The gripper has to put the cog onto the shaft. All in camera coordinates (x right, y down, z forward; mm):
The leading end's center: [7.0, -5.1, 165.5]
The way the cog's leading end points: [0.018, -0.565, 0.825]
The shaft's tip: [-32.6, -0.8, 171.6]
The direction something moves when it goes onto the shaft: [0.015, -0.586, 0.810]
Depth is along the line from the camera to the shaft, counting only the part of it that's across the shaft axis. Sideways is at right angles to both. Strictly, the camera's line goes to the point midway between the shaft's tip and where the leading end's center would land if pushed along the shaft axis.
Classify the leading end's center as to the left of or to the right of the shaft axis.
right
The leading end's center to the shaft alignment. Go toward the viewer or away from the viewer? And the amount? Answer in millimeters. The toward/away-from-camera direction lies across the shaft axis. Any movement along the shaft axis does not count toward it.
13.0 mm away
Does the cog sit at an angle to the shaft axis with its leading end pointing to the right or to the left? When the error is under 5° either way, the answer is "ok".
ok
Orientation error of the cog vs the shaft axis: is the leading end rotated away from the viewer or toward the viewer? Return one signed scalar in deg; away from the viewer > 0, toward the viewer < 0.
1.5
